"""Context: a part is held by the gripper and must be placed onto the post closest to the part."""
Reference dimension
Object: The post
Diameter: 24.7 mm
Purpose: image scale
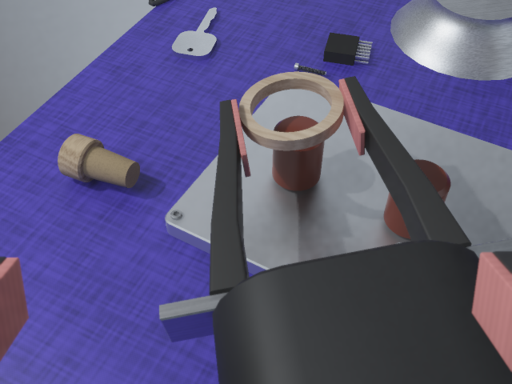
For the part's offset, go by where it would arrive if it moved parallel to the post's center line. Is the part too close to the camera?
Yes.
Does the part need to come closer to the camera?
No.
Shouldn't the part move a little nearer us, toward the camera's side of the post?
No
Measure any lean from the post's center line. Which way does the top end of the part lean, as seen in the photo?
Left
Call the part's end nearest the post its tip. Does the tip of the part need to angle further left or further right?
Further left
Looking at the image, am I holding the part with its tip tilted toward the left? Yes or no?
No
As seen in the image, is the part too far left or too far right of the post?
Too far left
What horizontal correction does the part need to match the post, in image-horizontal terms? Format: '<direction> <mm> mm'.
right 4 mm
